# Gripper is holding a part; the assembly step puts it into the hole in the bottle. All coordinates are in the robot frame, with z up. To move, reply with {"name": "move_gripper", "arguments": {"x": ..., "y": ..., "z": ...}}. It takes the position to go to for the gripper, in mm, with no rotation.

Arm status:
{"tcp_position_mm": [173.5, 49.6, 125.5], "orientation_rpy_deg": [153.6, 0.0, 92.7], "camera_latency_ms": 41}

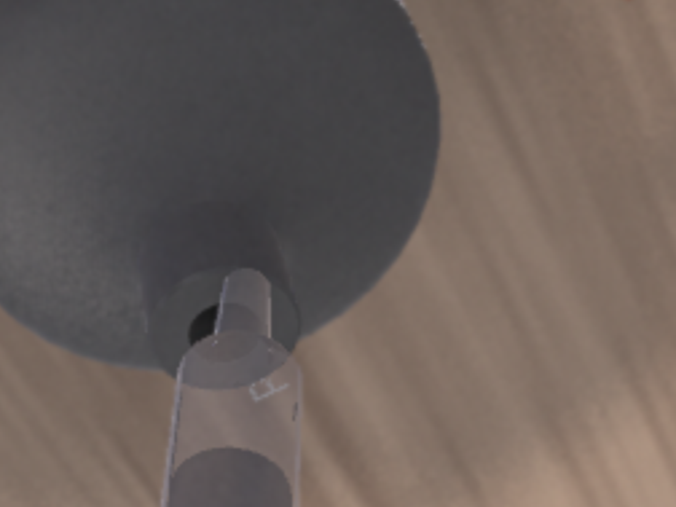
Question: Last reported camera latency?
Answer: 41 ms

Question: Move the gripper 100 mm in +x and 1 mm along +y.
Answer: {"name": "move_gripper", "arguments": {"x": 273.5, "y": 50.6, "z": 125.5}}
